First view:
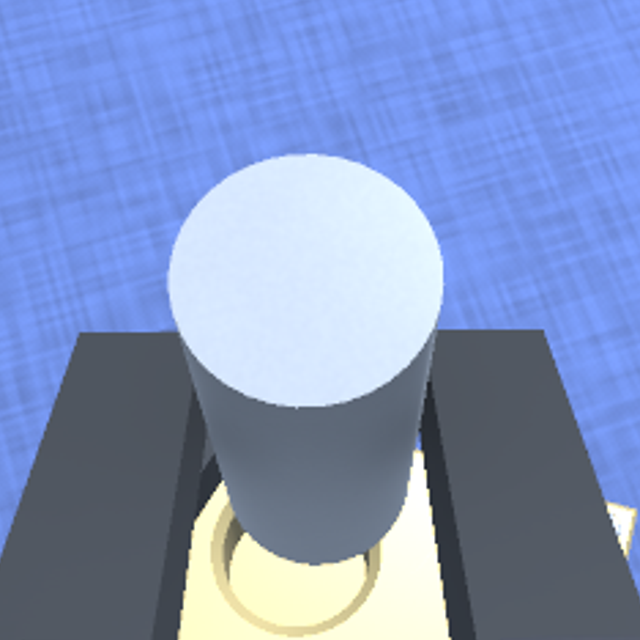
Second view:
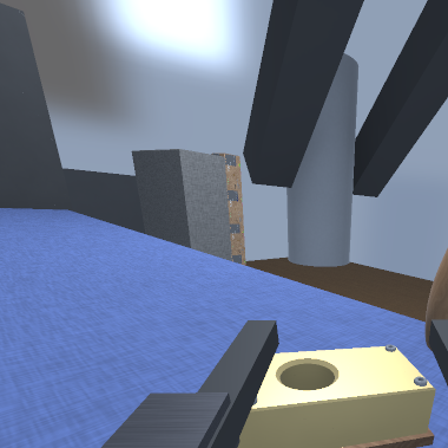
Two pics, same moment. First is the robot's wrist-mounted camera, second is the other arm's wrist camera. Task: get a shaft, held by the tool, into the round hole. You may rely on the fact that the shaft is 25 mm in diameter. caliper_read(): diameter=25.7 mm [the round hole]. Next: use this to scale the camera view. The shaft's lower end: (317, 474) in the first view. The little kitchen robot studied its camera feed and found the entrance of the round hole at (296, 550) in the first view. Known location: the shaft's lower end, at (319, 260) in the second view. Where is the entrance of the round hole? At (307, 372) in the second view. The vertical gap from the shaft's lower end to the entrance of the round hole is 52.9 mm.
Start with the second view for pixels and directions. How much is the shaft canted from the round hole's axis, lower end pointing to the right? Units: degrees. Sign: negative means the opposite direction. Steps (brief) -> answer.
Lower end at (319, 260)
50 mm back along its center line: (320, 118)
If it were straight, that would be at (324, 118)
The difference has a component of 3.2 px to the left
At about 2.86 px/mm, that's 3.2 / 2.86 = 1.1 mm
Its upper end leans asin(1.1 / 50) = 1° that way, so its lower end points to the right
Answer: 1
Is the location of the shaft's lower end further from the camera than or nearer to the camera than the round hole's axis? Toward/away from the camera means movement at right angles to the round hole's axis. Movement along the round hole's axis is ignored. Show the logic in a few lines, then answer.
Lower end at (319, 260), round hole at (307, 372)
Gap along the axis ≈ 52.9 mm
Pushed straight in, it lands at (315, 371)
Its miss has a component of 1.1 px further from the camera
Scale that way ≈ 1.07 px/mm
Offset = 1.1 / 1.07 = 1.0 mm
Answer: further
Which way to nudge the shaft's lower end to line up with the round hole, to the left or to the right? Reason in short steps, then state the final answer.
Lower end at (319, 260), round hole at (307, 372)
Gap along the axis ≈ 52.9 mm
Pushed straight in, it lands at (315, 371)
Its miss has a component of 7.5 px to the right
Scale that way ≈ 2.12 px/mm
Offset = 7.5 / 2.12 = 3.5 mm
Answer: left
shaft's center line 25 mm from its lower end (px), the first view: (314, 416)
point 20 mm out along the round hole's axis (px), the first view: (294, 524)
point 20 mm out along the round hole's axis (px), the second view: (308, 334)
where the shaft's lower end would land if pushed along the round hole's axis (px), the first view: (317, 554)
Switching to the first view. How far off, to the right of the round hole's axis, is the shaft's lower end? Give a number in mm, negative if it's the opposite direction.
3.6
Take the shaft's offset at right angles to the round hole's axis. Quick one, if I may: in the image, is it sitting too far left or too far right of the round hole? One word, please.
right
